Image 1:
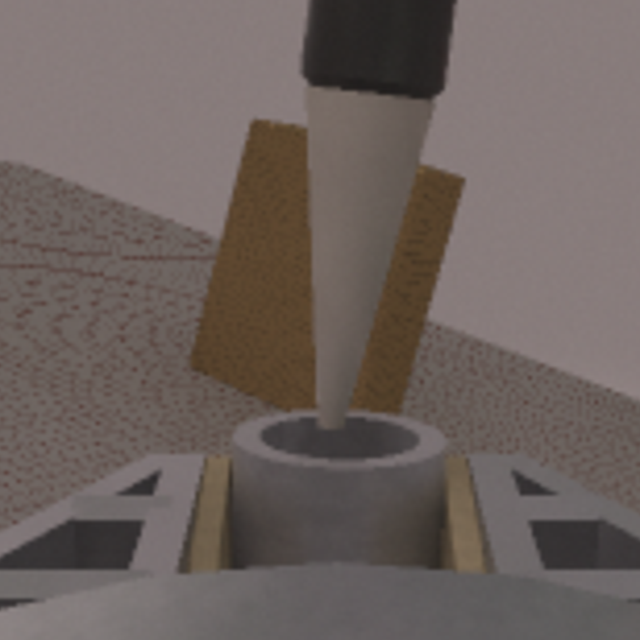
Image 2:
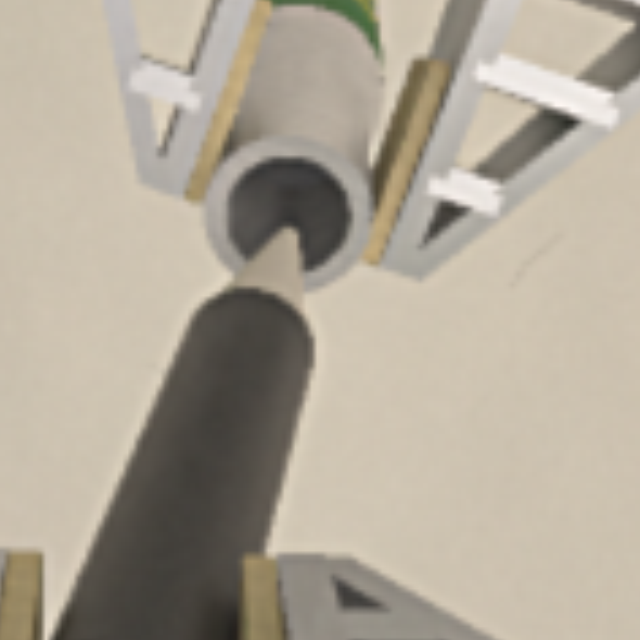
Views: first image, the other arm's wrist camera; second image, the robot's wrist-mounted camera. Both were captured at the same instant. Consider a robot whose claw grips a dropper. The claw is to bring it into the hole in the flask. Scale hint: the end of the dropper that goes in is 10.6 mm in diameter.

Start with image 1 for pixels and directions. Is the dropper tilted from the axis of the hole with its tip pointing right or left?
Left
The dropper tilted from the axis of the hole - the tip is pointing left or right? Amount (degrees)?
Left, 5°
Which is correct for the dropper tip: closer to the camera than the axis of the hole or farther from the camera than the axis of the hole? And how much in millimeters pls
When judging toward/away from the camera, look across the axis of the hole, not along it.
Farther, 2.1 mm
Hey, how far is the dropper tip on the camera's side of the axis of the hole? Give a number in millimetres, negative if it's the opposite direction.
-2.1
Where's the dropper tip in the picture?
(330, 426)
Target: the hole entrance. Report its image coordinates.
(339, 436)
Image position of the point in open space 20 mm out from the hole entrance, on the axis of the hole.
(346, 192)
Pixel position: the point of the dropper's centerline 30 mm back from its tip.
(374, 65)
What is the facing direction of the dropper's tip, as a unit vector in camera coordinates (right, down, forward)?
[-0.12, 0.99, 0.10]
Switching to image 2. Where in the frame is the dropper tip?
(287, 237)
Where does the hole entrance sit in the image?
(287, 216)
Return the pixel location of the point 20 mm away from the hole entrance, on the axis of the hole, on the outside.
(282, 290)
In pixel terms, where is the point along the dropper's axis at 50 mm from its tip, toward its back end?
(211, 459)
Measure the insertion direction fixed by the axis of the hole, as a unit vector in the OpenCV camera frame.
[0.10, -0.37, 0.92]
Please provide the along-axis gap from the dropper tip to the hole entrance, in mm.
0.3 mm
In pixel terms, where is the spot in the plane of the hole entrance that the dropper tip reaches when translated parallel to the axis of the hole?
(287, 237)
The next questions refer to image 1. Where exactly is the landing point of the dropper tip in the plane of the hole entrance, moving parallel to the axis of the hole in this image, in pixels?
(330, 429)
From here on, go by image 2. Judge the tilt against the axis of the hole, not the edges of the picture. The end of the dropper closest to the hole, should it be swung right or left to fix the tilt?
It should be swung left.
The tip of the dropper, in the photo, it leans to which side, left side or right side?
right
